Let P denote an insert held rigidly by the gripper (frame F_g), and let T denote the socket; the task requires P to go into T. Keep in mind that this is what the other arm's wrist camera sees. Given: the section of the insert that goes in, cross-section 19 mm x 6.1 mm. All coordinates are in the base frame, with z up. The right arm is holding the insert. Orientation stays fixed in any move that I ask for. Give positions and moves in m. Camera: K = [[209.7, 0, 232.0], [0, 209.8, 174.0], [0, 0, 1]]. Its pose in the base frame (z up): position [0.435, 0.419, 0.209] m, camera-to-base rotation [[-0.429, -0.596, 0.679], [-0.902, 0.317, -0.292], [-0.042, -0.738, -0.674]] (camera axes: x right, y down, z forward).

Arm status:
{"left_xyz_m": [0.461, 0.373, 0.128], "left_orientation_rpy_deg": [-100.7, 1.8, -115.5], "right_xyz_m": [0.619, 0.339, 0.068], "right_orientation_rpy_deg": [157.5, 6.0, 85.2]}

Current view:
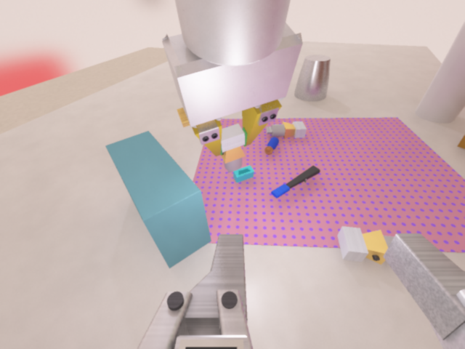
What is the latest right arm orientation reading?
[157.5, 6.0, 85.2]
